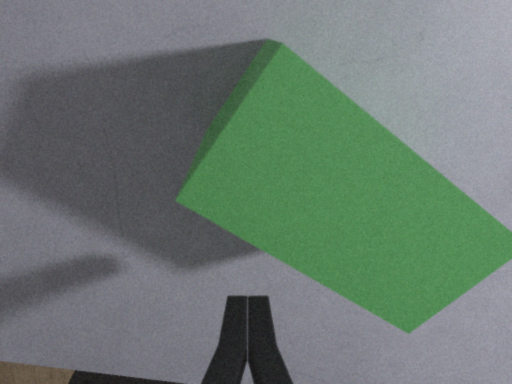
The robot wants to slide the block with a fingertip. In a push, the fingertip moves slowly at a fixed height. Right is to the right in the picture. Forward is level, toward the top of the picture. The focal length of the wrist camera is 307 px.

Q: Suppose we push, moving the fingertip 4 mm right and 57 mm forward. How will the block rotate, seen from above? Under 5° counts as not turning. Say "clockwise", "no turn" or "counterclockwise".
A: clockwise

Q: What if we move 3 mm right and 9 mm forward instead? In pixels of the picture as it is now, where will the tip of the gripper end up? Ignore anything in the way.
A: (254, 289)

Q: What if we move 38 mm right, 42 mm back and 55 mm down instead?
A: (307, 284)

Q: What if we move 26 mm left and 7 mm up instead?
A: (181, 320)
